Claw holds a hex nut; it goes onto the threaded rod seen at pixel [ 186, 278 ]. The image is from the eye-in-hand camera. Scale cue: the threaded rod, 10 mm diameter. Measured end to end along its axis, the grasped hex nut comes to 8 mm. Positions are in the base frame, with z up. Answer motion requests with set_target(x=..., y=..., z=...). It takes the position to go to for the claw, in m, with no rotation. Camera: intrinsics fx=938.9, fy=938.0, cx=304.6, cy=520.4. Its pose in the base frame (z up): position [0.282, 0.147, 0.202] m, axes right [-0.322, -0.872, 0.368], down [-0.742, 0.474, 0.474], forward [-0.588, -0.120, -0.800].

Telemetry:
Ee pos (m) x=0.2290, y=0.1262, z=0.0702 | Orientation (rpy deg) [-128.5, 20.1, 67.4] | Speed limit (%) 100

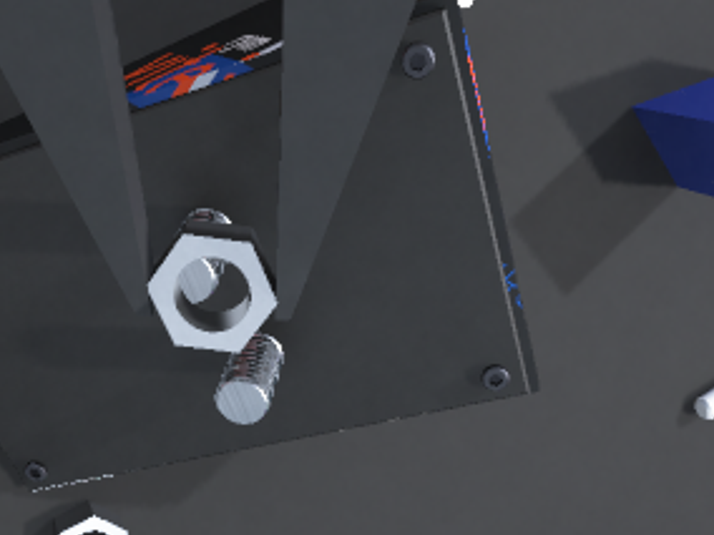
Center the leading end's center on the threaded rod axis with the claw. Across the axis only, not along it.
set_target(x=0.2247, y=0.1349, z=0.0649)
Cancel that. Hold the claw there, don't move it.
set_target(x=0.2290, y=0.1262, z=0.0702)
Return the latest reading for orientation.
[-128.5, 20.1, 67.4]
